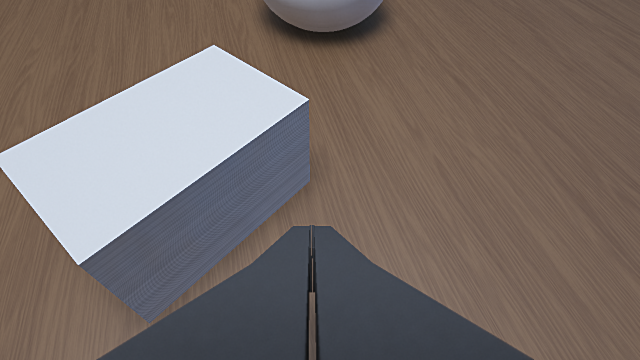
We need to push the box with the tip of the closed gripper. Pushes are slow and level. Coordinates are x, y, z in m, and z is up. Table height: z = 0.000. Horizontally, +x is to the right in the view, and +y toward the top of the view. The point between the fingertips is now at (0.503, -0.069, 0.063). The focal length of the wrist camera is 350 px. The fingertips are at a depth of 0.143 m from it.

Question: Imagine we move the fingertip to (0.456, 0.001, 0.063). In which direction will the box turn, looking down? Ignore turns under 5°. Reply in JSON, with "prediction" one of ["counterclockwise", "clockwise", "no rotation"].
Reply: {"prediction": "counterclockwise"}

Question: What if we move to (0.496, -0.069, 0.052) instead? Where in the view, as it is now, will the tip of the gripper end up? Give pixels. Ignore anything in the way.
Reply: (294, 256)

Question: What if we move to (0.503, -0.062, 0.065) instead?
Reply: (312, 227)

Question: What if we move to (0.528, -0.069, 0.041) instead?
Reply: (366, 267)

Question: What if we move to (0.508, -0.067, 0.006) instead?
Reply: (320, 291)
